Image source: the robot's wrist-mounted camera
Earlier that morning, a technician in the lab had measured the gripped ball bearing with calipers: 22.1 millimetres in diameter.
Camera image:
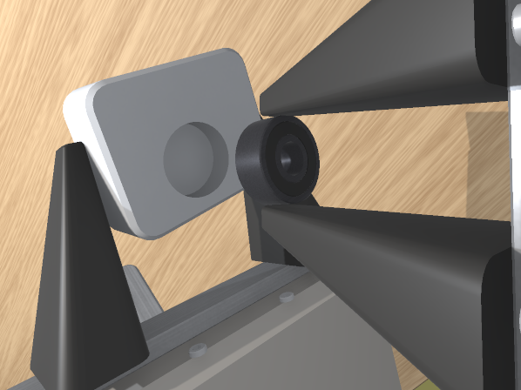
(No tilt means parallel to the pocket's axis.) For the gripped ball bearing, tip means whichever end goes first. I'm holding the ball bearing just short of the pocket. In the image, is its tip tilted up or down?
Down
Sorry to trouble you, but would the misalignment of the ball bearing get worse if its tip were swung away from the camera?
No
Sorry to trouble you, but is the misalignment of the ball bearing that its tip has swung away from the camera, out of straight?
No
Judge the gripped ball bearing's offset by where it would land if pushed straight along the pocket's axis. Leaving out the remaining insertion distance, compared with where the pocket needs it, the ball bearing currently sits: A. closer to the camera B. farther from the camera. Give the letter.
B
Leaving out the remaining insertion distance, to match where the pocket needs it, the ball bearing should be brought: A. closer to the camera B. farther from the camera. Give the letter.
A
